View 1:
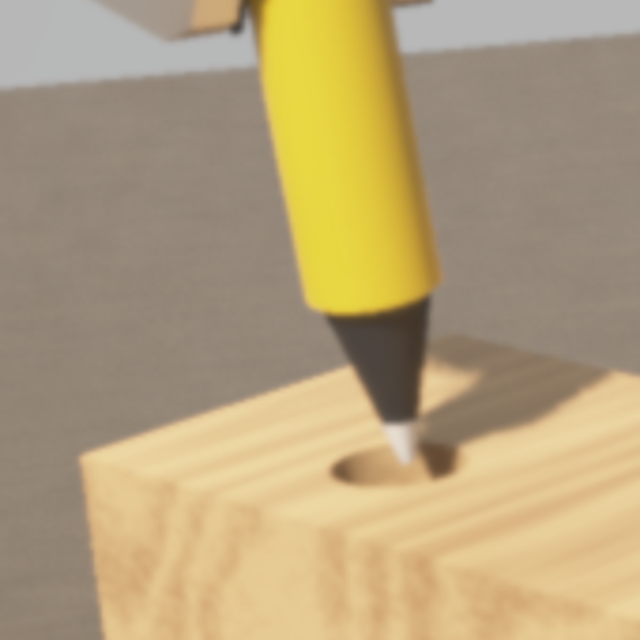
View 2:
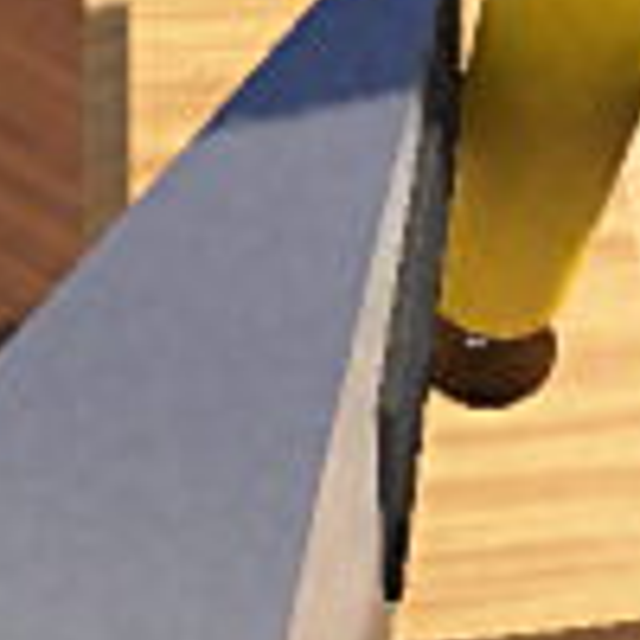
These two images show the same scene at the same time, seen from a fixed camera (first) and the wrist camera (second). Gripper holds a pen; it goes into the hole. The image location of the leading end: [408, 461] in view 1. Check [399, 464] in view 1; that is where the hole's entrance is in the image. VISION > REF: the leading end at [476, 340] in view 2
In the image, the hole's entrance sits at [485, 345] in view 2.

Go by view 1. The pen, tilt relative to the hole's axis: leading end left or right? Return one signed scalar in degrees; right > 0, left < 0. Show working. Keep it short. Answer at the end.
Leading end at [408, 461]
30 mm back along its center line: [334, 79]
If it were straight, that would be at [369, 71]
The difference has a component of 35.4 px left
At about 14.15 px/mm, that's 35.4 / 14.15 = 2.5 mm
Its top leans asin(2.5 / 30) = 5° that way, so its leading end points right
So: 5

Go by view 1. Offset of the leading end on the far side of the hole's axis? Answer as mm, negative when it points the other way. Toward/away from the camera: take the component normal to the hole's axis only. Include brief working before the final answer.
View 1: leading end at [408, 461], hole at [399, 464]
View 2: leading end at [476, 340], hole at [485, 345]
Let g be the gap along the axis, d the offset away from view 1's camera, and s the offset to the right in view 1
s ≈ 0.7 mm
In view 1 it looks 0.2 mm out along the axis: 0.95 g + 0.32 d = 0.2
In view 2 it looks 0.3 mm out along the axis: 0.36 g - 0.81 d + 0.47 s = 0.3
Solving: g = 0.2 mm, d = 0.1 mm
So: 0.1

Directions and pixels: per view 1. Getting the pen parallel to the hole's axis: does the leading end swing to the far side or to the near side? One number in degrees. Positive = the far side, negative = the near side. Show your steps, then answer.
Leading end at [408, 461]
30 mm back along its center line: [334, 79]
If it were straight, that would be at [369, 71]
The difference has a component of 3.9 px to the near side
At about 3.02 px/mm, that's 3.9 / 3.02 = 1.3 mm
Its top leans asin(1.3 / 30) = 2° that way, so its leading end points to the far side
So: -2
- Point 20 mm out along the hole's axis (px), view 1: [373, 208]
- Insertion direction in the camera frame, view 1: [0.02, 0.94, 0.35]
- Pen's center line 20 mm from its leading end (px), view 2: [510, 233]
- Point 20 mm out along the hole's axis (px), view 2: [491, 234]
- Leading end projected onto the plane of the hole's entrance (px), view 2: [476, 341]
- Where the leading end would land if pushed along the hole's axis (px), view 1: [408, 463]
